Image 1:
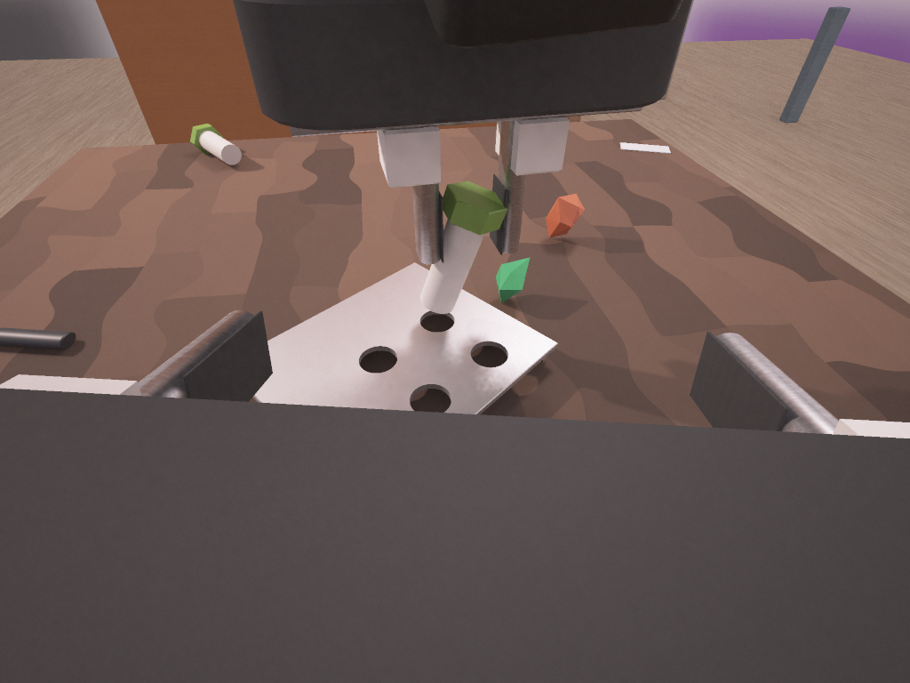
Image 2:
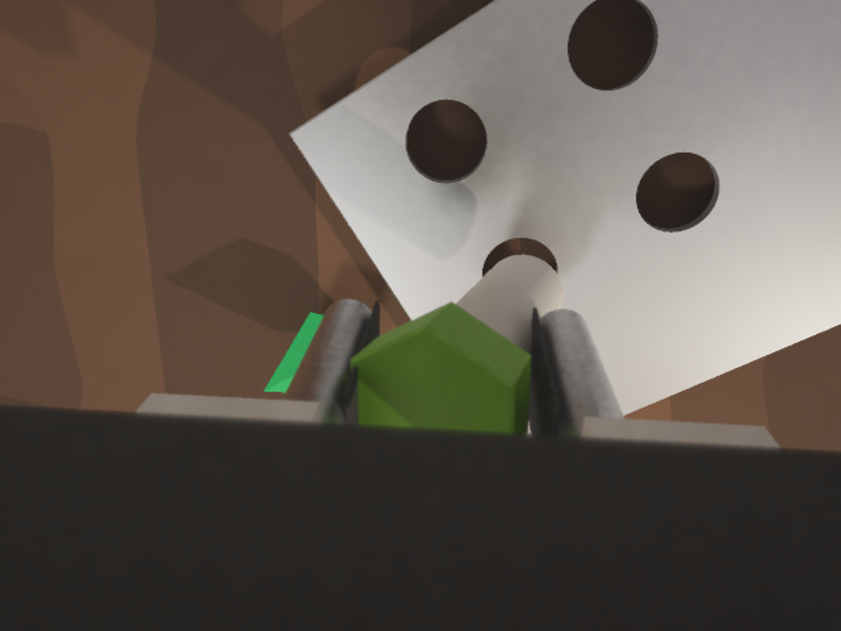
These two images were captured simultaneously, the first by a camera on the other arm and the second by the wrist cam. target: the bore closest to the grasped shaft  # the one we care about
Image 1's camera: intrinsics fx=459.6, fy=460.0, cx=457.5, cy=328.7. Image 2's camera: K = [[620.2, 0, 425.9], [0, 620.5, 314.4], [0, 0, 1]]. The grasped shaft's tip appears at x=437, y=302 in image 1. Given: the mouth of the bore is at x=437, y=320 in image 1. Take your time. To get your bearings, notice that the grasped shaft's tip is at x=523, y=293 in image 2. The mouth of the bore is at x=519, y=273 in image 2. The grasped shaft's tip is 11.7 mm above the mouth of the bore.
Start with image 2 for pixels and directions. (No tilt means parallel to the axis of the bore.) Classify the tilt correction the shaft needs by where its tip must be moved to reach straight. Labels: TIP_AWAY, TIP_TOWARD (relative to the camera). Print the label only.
TIP_TOWARD

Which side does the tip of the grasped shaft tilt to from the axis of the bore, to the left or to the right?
right

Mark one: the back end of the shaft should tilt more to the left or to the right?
right
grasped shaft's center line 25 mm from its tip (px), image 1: x=453, y=259
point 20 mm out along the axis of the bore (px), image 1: x=436, y=287
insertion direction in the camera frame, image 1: [-0.01, 0.75, 0.66]
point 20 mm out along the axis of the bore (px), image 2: x=527, y=309
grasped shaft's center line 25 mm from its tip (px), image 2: x=491, y=334
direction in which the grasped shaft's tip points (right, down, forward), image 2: [0.36, -0.32, 0.88]
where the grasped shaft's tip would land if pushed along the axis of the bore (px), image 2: x=519, y=273
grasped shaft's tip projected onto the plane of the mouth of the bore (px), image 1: x=437, y=320
